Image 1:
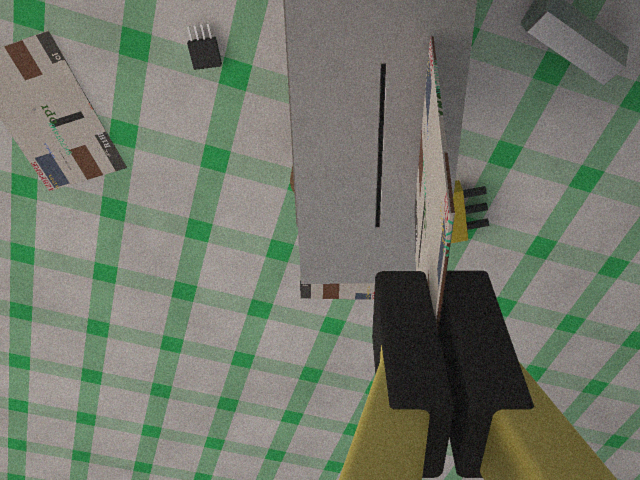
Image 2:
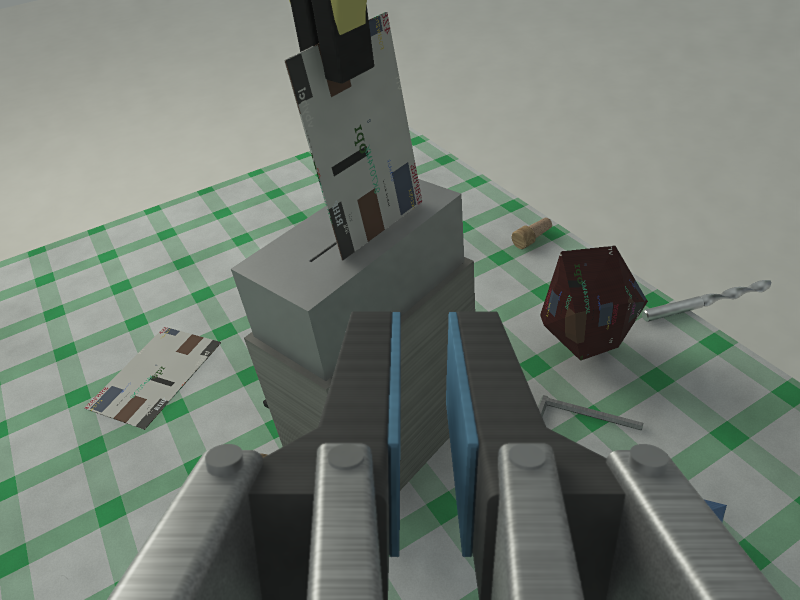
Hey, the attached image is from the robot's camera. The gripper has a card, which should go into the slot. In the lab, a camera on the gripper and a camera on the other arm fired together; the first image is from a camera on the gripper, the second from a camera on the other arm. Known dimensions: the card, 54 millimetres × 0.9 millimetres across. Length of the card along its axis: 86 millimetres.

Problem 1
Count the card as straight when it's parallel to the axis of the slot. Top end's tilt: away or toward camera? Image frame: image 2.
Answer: away
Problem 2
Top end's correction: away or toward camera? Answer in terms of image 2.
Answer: toward
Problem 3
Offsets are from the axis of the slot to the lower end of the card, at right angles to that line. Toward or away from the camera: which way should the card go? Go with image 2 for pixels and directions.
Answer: Away from the camera
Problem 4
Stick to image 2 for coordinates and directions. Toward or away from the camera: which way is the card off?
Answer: Toward the camera
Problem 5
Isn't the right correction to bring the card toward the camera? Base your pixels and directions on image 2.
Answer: No
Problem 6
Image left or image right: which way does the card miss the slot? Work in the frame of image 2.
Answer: Image right
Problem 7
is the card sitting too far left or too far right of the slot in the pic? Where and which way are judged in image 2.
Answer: too far right
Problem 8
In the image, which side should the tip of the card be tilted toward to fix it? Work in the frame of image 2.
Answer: Left
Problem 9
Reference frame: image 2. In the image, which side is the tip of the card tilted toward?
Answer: Right
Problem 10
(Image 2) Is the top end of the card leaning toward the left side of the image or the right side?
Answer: Left side
